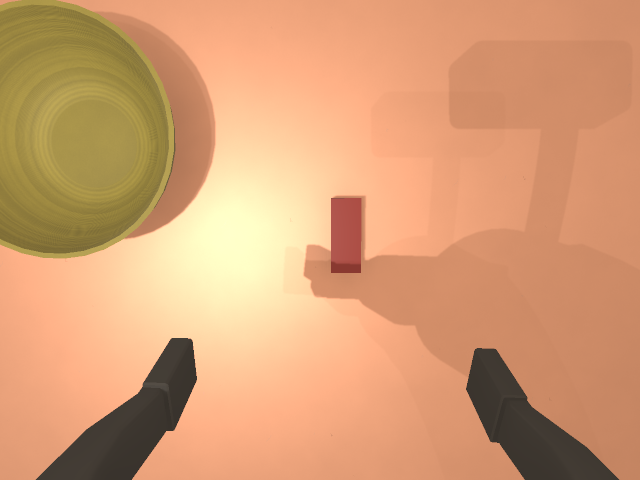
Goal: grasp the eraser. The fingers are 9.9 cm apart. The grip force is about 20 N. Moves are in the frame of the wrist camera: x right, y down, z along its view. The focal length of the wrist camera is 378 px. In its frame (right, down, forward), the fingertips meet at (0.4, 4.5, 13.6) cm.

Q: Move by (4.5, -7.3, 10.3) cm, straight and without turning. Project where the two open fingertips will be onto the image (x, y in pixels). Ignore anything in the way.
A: (320, 193) and (476, 198)

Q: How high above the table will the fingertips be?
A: 2.3 cm

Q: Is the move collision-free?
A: Yes.
